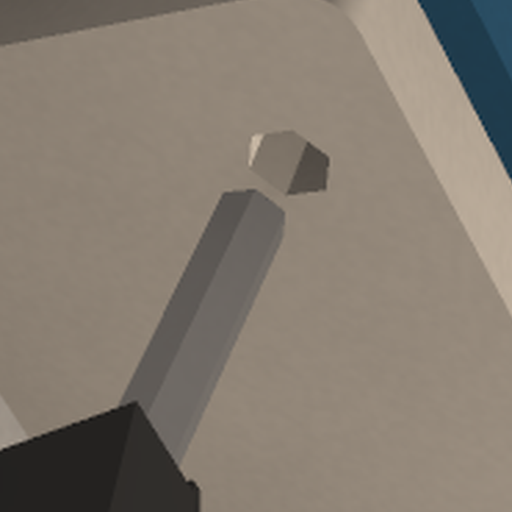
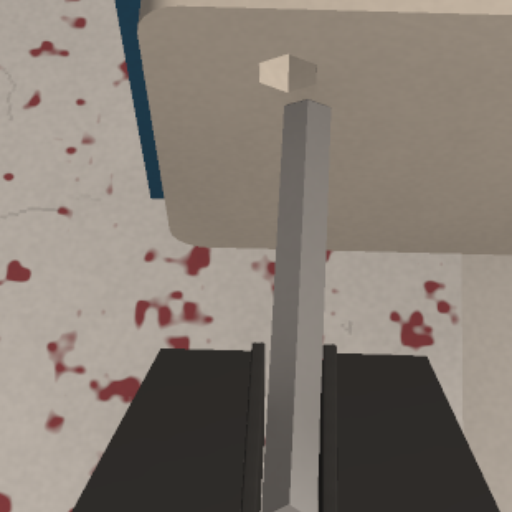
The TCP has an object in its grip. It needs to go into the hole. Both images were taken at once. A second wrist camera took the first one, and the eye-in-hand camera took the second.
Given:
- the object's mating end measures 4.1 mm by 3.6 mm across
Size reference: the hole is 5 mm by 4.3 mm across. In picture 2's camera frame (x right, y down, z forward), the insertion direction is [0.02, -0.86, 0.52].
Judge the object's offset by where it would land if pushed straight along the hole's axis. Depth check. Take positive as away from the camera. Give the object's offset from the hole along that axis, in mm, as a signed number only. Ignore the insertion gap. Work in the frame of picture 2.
+2.3
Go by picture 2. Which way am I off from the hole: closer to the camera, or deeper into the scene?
Deeper into the scene.
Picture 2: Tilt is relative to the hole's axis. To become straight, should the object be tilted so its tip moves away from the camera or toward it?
It should be tilted so its tip moves away from the camera.
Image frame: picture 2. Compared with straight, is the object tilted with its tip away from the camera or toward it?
It's tilted with its tip toward the camera.
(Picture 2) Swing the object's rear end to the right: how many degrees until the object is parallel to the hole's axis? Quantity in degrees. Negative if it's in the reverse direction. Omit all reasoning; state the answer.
1
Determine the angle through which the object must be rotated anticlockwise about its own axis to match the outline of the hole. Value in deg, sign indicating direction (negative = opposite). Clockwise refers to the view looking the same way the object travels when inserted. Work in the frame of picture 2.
0
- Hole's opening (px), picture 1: [288, 163]
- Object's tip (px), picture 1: [254, 212]
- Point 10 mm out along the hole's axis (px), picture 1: [234, 296]
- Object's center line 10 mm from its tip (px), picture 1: [191, 346]
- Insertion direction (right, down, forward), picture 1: [0.38, -0.56, 0.74]
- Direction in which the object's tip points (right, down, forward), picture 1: [0.41, -0.55, 0.73]
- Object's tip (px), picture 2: [307, 111]
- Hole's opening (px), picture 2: [287, 73]
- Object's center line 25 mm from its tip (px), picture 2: [293, 429]
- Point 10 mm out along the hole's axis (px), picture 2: [283, 188]
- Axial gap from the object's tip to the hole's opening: 1.8 mm
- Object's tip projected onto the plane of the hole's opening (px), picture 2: [308, 91]
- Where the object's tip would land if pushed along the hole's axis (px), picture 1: [263, 189]
